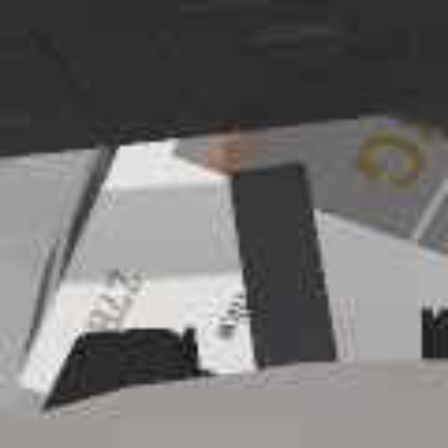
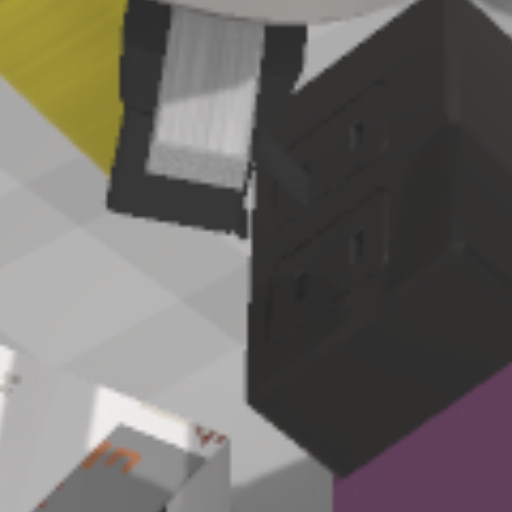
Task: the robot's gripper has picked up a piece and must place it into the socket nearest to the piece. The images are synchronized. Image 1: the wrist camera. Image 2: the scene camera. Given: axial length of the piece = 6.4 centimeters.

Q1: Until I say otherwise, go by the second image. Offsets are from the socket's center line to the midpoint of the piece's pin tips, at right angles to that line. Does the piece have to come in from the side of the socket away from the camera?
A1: Yes

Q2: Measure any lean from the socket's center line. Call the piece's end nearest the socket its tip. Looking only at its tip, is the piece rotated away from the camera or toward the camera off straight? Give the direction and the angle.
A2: Away from the camera, 5.0°

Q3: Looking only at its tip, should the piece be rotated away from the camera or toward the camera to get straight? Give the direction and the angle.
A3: Toward the camera, 5.0°

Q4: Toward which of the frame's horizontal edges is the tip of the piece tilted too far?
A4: Toward the bottom edge

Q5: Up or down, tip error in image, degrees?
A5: Down 2.9°

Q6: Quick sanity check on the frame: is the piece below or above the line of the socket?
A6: Above

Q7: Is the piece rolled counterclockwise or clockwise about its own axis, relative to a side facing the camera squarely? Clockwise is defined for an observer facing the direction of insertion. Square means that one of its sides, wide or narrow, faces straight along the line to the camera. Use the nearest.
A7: Clockwise
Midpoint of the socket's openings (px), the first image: (298, 59)
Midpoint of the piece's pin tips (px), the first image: (271, 195)
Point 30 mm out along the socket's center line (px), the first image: (336, 395)
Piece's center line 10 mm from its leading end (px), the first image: (288, 306)
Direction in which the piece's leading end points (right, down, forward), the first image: [-0.14, -0.87, 0.48]
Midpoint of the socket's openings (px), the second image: (327, 266)
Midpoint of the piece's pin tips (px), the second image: (277, 210)
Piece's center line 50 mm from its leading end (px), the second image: (81, 21)
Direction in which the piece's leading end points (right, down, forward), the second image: [0.58, 0.63, 0.51]
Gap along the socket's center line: 0.012 m
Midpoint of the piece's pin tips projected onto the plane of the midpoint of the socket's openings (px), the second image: (327, 252)
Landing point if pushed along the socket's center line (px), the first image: (257, 64)

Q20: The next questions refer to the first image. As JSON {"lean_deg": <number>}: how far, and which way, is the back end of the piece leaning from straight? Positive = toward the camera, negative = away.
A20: {"lean_deg": 5.0}

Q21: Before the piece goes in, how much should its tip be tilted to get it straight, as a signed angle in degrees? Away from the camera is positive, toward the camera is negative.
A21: -5.0°

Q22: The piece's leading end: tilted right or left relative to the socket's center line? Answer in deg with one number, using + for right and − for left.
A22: -2.8
